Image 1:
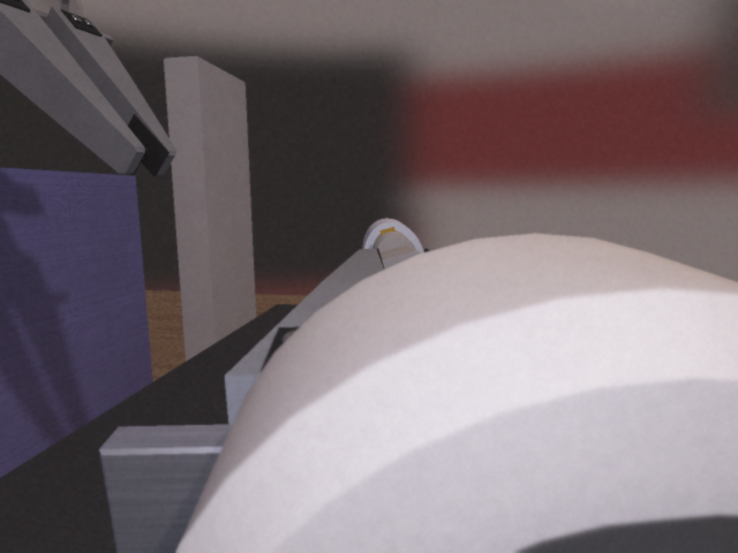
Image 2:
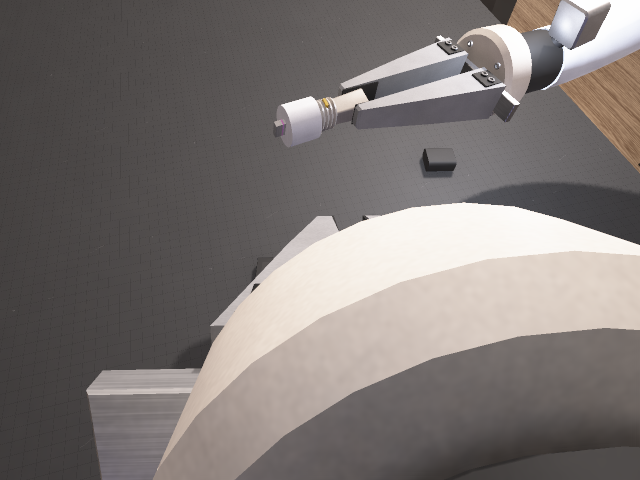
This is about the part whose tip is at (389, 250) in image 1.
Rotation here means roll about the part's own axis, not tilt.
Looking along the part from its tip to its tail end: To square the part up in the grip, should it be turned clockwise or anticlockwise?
Anticlockwise

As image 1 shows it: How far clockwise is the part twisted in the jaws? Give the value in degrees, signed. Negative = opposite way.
-15.1

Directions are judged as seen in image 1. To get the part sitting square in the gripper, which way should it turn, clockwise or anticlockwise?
Clockwise
